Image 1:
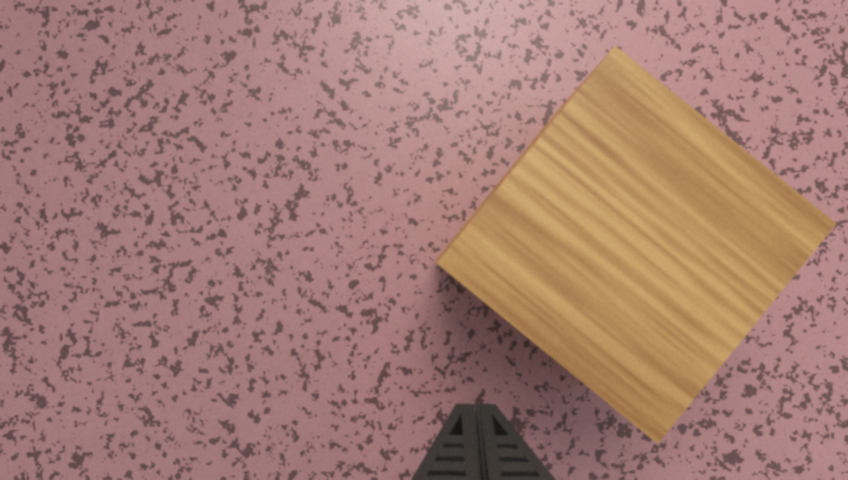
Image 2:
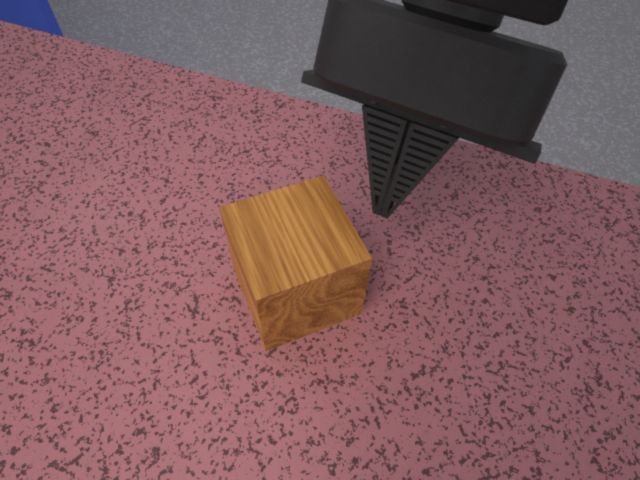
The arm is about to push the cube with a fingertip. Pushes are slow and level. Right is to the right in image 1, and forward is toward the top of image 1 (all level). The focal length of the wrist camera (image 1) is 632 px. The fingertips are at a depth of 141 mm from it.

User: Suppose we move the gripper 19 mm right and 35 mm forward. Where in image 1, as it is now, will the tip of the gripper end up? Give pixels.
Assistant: [560, 263]

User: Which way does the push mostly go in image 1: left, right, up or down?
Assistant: up

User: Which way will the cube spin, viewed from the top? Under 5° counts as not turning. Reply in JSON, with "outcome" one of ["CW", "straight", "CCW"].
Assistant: {"outcome": "CW"}
